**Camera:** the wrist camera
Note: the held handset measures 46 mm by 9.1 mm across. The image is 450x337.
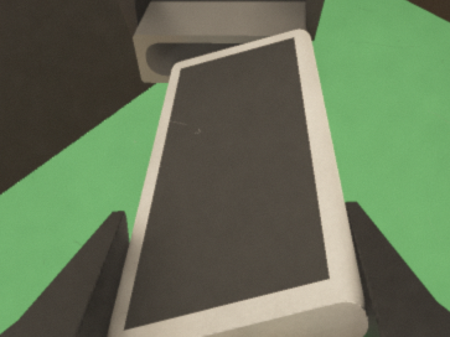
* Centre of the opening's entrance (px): (220, 60)
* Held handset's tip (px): (241, 58)
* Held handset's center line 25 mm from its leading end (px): (240, 99)
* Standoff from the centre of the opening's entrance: 4.6 mm
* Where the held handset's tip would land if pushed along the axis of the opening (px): (243, 49)
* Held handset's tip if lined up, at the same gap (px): (218, 68)

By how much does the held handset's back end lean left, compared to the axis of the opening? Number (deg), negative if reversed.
-5

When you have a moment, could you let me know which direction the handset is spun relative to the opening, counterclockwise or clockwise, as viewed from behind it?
Counterclockwise

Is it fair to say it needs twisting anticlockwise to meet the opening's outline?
No

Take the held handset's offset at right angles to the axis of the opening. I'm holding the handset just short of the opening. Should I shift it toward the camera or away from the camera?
I should shift it away from the camera.

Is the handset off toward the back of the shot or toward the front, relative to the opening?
Toward the front

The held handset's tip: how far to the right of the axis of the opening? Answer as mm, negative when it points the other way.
6.5

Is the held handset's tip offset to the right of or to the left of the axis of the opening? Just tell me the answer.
Right

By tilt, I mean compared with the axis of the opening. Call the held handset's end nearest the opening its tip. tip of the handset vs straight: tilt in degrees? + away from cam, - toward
+12°

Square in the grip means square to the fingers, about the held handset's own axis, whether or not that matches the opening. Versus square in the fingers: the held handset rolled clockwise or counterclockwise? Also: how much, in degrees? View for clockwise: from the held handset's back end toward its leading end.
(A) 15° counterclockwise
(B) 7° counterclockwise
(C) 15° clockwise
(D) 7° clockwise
A
